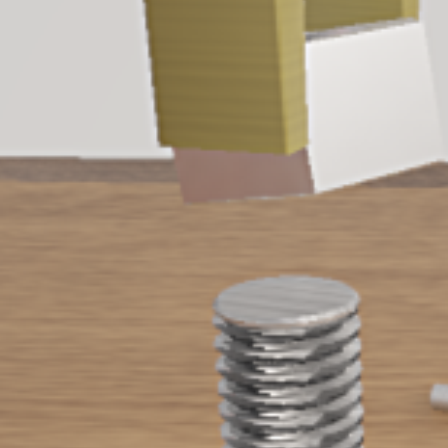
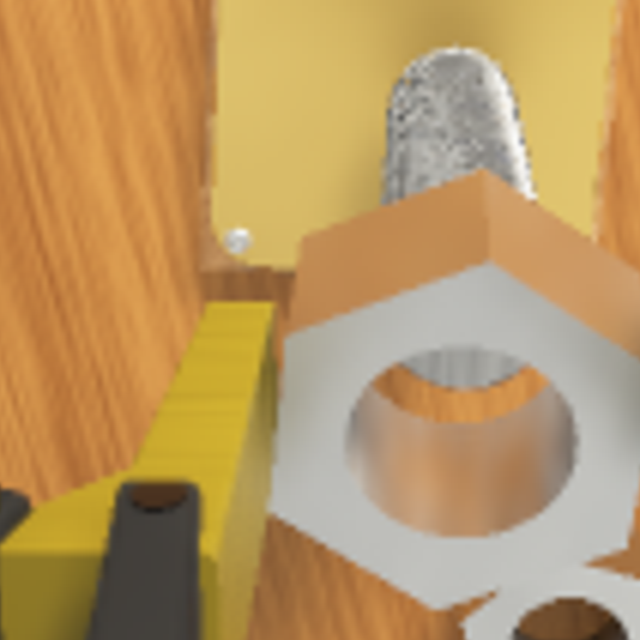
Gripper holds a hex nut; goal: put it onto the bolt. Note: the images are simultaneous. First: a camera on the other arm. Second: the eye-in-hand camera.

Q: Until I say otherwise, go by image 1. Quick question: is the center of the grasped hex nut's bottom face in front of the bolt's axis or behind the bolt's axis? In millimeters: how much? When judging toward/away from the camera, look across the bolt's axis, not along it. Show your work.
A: Image 1: leading end at [315, 172], bolt at [286, 296]
Image 2: leading end at [459, 336], bolt at [465, 310]
Let g be the gap along the axis, d the offset away from image 1's camera, and s the offset to the right in image 1
s ≈ 5.4 mm
In image 1 it looks 19.0 mm out along the axis: 0.95 g + 0.31 d = 19.0
In image 2 it looks -0.9 mm across the axis (right is positive): -0.94 d - 0.34 s = -0.9
Solving: g = 20.3 mm, d = -1.0 mm
=> 1.0 mm in front

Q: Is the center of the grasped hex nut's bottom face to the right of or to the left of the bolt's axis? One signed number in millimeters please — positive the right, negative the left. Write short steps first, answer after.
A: Leading end at [315, 172], bolt at [286, 296]
Gap along the axis ≈ 20.4 mm
Pushed straight on, it lands at [320, 296]
Its miss has a component of 34.2 px to the right
Scale that way ≈ 6.34 px/mm
Offset = 34.2 / 6.34 = 5.4 mm
=> 5.4

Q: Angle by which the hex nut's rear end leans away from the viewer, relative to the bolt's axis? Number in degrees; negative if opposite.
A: 4

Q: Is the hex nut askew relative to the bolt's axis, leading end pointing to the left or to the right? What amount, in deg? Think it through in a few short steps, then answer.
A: Leading end at [315, 172]
10 mm back along its center line: [303, 108]
If it were straight, that would be at [313, 107]
The difference has a component of 9.5 px to the left
At about 6.63 px/mm, that's 9.5 / 6.63 = 1.4 mm
Its rear end leans asin(1.4 / 10) = 8° that way, so its leading end points to the right
=> 8° right
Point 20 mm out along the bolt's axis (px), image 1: [280, 174]
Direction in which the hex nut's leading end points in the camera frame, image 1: [0.15, 0.96, 0.25]
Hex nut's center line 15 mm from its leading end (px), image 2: [460, 414]
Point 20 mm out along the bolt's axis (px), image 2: [470, 378]
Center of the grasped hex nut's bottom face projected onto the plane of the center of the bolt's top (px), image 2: [455, 271]
